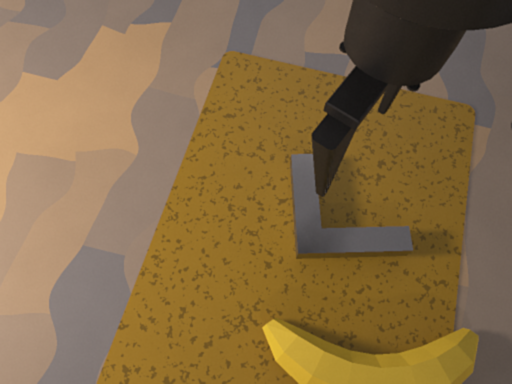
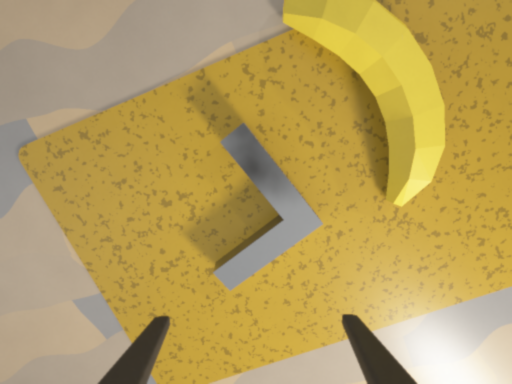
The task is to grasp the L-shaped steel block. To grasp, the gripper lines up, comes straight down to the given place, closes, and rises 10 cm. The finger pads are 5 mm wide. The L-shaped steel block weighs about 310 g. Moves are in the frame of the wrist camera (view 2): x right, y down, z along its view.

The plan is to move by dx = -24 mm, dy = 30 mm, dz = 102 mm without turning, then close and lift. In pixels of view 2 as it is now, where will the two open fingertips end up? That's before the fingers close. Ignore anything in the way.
(181, 296) and (265, 295)

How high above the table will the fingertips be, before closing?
10 mm

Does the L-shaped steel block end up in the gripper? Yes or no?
No
